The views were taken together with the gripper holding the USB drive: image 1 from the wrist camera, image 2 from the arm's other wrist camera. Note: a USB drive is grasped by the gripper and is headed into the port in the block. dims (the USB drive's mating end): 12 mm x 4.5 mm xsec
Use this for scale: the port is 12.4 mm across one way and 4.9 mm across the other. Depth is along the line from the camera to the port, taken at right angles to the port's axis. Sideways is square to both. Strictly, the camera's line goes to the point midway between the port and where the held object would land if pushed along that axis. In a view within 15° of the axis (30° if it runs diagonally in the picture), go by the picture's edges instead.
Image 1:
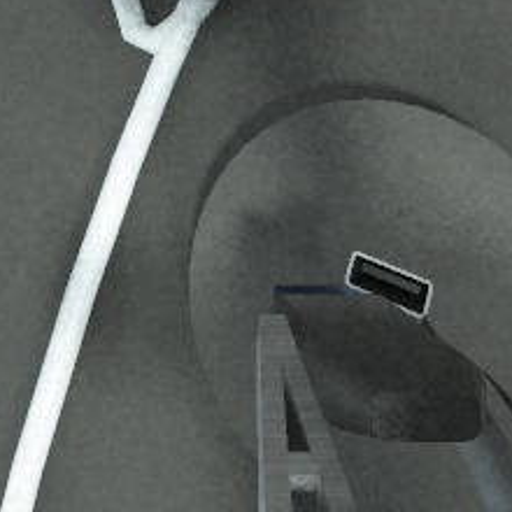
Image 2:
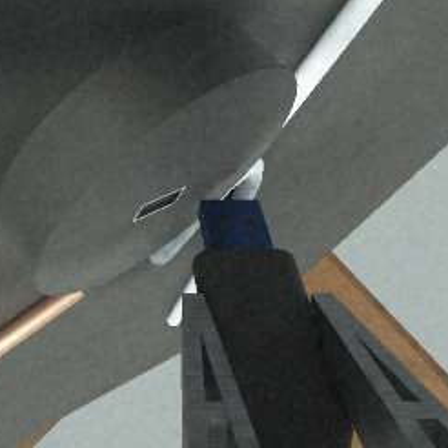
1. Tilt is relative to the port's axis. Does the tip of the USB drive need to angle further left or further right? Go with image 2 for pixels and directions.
Further left

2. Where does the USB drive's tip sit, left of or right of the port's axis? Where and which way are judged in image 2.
right

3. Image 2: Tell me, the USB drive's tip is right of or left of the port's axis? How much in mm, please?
right, 10.6 mm

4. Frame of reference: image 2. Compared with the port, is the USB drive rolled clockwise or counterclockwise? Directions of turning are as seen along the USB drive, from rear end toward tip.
counterclockwise

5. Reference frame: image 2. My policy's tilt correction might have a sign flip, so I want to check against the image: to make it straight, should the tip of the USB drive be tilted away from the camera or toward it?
The tip should be tilted toward the camera.

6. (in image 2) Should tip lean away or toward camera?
toward
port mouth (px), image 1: (387, 283)
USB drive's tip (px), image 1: (310, 298)
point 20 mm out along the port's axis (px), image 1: (353, 287)
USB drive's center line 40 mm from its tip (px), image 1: (402, 392)
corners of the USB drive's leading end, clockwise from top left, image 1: (273, 284), (346, 284), (348, 313), (275, 313)
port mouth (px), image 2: (159, 204)
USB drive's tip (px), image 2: (227, 205)
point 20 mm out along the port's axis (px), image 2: (226, 288)
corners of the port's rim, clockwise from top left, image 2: (143, 206), (184, 188), (174, 202), (134, 220)
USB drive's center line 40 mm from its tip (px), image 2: (287, 433)
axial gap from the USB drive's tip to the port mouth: 8.5 mm
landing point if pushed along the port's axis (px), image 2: (199, 173)
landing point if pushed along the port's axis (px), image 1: (327, 296)

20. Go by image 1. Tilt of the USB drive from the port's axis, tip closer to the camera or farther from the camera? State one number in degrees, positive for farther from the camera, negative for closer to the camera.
31
